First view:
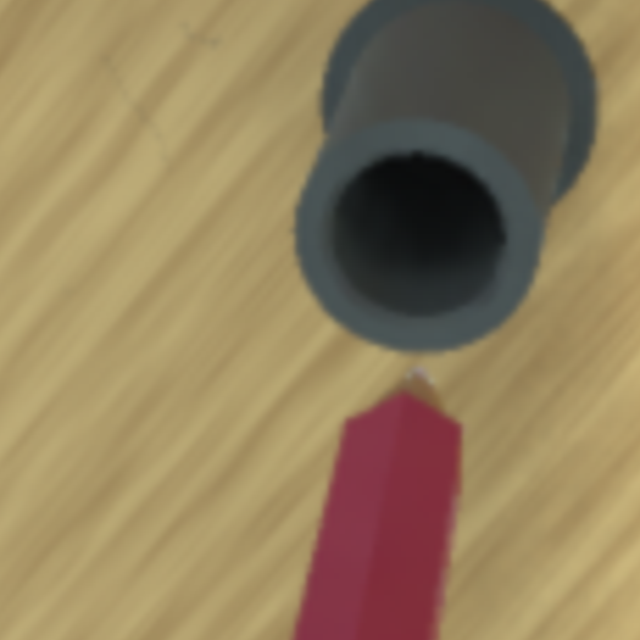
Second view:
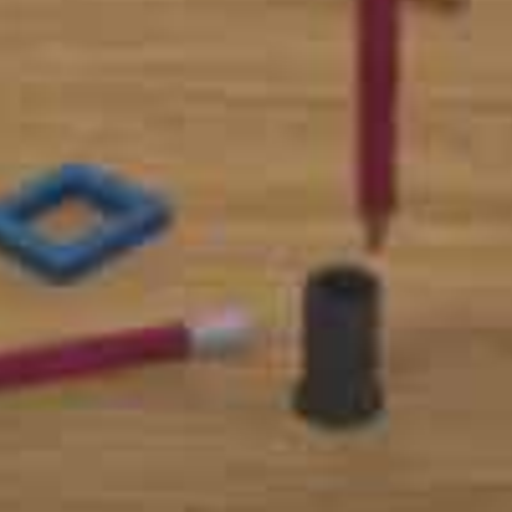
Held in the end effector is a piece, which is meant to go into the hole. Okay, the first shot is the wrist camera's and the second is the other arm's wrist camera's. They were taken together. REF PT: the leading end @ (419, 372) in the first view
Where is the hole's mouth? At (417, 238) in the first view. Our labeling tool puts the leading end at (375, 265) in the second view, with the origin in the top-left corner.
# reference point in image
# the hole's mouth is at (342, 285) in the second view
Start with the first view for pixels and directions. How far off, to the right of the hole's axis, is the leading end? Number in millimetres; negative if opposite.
2.6
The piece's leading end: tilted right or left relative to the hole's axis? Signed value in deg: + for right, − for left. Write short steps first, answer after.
Leading end at (419, 372)
30 mm back along its center line: (382, 560)
If it were straight, that would be at (363, 563)
The difference has a component of 17.4 px right
At about 17.77 px/mm, that's 17.4 / 17.77 = 1.0 mm
Its tail end leans asin(1.0 / 30) = 2° that way, so its leading end points left
So: -2
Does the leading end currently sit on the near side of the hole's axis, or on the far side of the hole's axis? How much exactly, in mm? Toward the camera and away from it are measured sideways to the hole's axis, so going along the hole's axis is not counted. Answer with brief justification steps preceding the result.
The first view: leading end at (419, 372), hole at (417, 238)
The second view: leading end at (375, 265), hole at (342, 285)
Let g be the gap along the axis, d the offset away from the first view's camera, and s the offset to the right in the first view
s ≈ 2.6 mm
In the first view it looks 8.1 mm out along the axis: 0.34 g + 0.94 d - 0.02 s = 8.1
In the second view it looks 4.3 mm out along the axis: 0.82 g + 0.23 d + 0.52 s = 4.3
Solving: g = 1.3 mm, d = 8.2 mm
So: Far side, 8.2 mm
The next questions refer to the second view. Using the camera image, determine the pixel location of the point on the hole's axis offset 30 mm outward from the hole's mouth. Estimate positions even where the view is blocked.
(346, 153)
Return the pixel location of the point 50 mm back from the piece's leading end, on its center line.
(377, 35)
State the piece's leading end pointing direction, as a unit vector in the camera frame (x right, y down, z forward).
[0.02, 0.78, 0.63]
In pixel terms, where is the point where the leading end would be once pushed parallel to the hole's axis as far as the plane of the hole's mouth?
(374, 270)
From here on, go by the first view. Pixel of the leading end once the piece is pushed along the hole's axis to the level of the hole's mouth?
(421, 365)
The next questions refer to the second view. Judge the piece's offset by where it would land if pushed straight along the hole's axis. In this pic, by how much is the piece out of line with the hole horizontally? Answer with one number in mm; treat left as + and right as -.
-6.4 mm
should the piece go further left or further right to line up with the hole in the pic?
further left
